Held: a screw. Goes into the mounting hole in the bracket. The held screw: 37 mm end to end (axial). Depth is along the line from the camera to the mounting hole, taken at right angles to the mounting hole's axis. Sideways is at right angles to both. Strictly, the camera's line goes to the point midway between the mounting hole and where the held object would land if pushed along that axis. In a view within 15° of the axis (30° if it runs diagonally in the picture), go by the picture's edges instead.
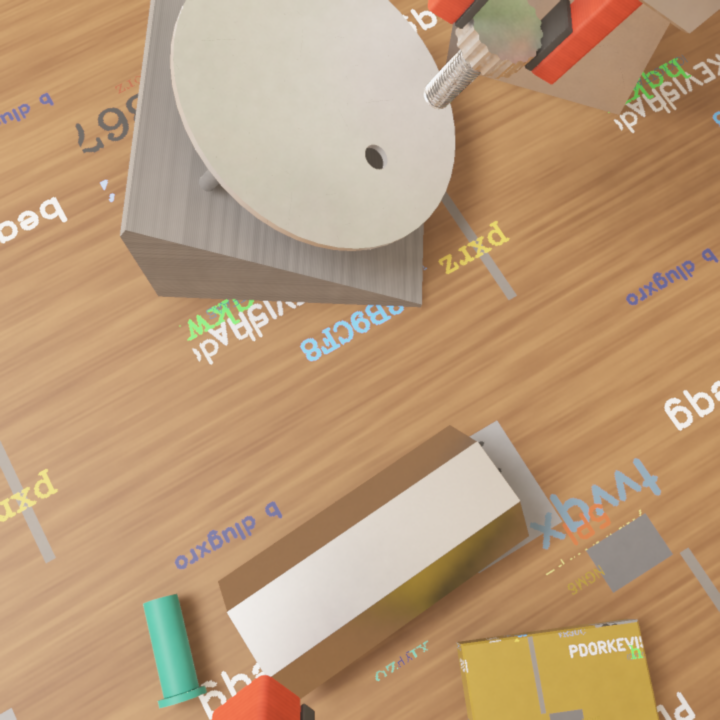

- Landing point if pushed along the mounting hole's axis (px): (366, 152)
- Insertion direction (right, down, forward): [-0.51, 0.22, 0.83]

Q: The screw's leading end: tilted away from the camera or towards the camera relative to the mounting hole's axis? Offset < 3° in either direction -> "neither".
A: Away

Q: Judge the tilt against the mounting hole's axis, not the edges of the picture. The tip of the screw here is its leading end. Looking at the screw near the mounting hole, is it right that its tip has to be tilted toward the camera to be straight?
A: Yes

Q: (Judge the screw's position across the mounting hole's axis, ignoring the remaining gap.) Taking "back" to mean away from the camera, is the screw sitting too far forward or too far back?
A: too far forward

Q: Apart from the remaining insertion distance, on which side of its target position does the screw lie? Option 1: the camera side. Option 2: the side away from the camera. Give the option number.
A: 1
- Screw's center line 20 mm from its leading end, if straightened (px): (482, 58)
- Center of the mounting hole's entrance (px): (376, 157)
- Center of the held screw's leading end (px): (436, 96)
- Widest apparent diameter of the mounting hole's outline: 27 px
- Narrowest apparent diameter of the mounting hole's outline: 20 px
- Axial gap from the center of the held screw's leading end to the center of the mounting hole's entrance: 36.4 mm
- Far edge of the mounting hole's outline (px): (384, 150)
